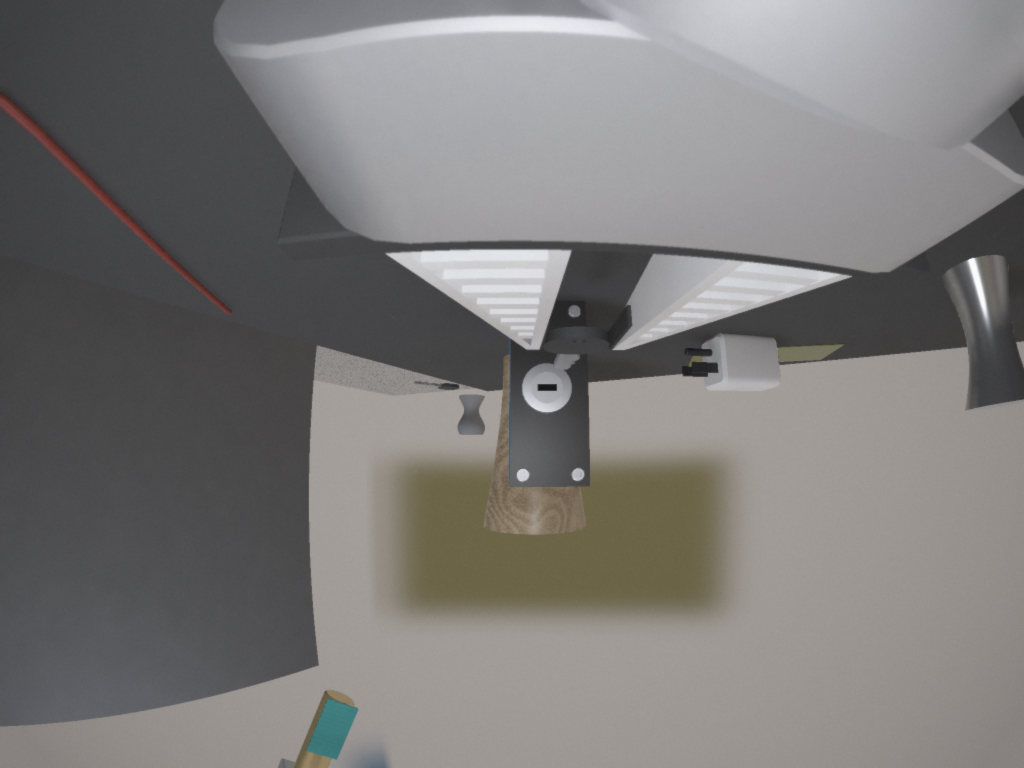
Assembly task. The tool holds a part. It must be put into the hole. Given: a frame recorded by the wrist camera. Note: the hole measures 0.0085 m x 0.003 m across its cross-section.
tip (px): [563, 366]
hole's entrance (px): [547, 387]
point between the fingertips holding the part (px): [575, 340]
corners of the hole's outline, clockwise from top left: [537, 384], [556, 384], [557, 390], [537, 390]
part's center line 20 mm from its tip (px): [569, 354]
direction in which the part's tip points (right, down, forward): [0.00, 0.18, 0.98]
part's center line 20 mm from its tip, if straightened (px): [569, 354]
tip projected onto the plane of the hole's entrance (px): [558, 376]
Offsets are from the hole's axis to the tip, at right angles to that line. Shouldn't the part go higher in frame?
No
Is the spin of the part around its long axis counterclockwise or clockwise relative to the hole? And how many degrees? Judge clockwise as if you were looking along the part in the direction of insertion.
0°
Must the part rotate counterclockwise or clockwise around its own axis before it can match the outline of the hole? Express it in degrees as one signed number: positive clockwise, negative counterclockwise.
0
